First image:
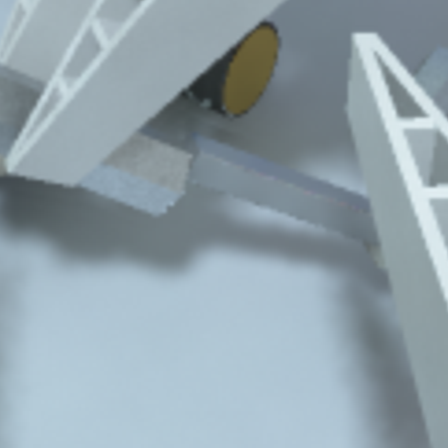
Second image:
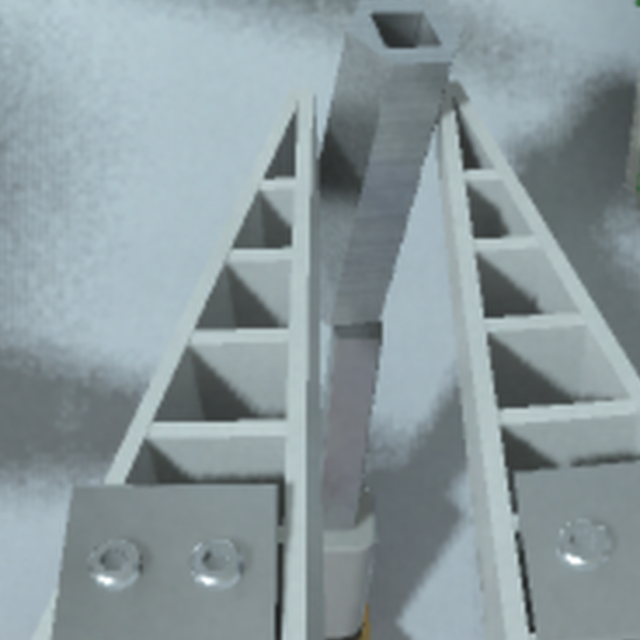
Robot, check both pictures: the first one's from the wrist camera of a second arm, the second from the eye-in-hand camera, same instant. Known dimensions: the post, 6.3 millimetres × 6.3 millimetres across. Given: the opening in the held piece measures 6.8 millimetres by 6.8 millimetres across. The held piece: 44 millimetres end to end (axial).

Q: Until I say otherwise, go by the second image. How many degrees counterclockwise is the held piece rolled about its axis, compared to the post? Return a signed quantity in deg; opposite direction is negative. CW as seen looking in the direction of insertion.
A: 13.4

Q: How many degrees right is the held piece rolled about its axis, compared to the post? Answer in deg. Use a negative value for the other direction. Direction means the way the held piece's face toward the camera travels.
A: 13.4

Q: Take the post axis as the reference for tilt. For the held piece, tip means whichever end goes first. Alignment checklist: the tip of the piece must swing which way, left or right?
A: right

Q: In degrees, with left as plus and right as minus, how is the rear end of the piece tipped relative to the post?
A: -5.1°

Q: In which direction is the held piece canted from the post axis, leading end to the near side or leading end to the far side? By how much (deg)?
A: near side, 0.6°

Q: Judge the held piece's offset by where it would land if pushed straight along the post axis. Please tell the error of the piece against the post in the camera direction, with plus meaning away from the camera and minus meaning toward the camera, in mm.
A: +3.8 mm
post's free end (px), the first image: [185, 154]
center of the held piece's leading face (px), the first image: [170, 178]
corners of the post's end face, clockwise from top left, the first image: [190, 130], [200, 152], [180, 179], [171, 157]
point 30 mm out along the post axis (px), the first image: [38, 102]
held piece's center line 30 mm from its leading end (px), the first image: [20, 117]
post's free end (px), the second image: [357, 320]
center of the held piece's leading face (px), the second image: [341, 291]
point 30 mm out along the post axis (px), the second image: [378, 153]
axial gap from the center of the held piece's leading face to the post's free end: 1.2 mm
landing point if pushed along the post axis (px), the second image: [340, 297]
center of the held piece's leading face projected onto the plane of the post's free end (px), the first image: [176, 179]

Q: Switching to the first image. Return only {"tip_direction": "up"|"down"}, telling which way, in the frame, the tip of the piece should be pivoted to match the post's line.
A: {"tip_direction": "up"}

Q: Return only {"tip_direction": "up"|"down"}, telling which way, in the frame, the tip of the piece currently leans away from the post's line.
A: {"tip_direction": "down"}
